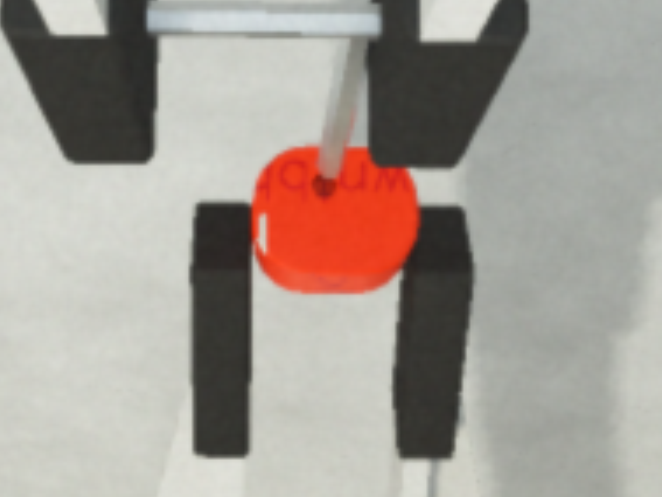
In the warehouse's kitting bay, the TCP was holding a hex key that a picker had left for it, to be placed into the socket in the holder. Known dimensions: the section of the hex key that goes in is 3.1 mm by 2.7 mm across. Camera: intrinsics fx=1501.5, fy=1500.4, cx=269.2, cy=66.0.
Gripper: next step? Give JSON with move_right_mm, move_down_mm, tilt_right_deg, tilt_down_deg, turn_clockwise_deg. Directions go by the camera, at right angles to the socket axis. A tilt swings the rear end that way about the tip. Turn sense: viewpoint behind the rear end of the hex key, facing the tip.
{"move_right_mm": 0.4, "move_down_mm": -3.5, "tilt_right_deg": 0, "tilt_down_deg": 0, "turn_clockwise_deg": 0}
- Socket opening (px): [324, 184]
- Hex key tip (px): [330, 166]
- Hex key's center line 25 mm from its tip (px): [342, 105]
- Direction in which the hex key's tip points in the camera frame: [-0.01, 0.31, 0.95]
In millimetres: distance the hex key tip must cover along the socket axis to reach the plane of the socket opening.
Can't tell exactly from nearly end-on: probably 10 to 31 mm. A look from the side would settle it.
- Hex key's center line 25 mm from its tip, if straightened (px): [342, 105]
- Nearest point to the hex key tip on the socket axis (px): [333, 137]
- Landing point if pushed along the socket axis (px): [321, 210]
